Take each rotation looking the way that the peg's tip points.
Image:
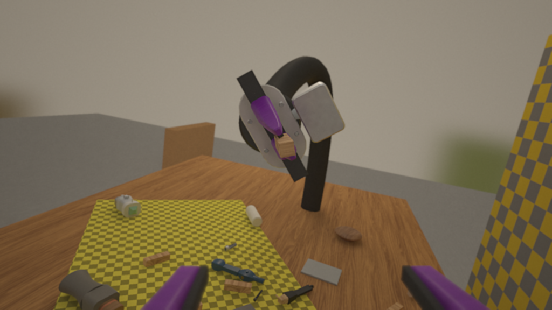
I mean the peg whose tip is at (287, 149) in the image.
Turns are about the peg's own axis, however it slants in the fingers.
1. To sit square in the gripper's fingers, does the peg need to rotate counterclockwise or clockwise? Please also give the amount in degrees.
clockwise, 19.7 degrees
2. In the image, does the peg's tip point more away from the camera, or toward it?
toward
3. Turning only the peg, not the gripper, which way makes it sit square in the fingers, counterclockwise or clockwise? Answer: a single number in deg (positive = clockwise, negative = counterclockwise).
+19.7
